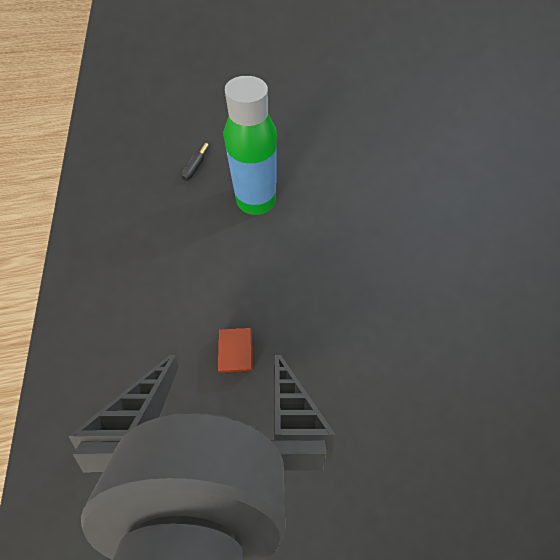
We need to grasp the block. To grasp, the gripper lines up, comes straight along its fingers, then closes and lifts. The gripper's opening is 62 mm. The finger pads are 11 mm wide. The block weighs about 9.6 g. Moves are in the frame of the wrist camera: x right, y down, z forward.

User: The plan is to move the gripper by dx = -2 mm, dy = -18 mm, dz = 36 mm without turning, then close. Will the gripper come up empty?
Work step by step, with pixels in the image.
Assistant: Open fingertips: (193, 323) and (273, 324)
Their height above the table: 12 mm
Way in: clear.
The fingers overlap it by 11 mm from their tips.
Width at the pads: 24 mm
Once gripped, the pads press on it head-on.
Weight: about 9.6 g
Center of mass: (236, 350)
The pads can hold that.
Answer: No.

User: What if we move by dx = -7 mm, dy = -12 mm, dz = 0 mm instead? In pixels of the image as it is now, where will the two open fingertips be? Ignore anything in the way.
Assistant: (166, 341) and (264, 341)

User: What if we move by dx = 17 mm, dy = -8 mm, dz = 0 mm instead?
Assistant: (204, 348) and (301, 348)

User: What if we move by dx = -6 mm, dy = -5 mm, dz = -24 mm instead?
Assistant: (149, 365) and (263, 365)

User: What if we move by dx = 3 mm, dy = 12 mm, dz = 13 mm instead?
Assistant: (189, 373) and (279, 373)

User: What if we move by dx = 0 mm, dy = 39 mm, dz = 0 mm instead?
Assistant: (177, 422) and (274, 422)

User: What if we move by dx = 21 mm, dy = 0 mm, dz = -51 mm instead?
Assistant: (178, 398) and (319, 397)

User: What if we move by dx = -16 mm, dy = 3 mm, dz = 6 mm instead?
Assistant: (157, 362) and (251, 362)
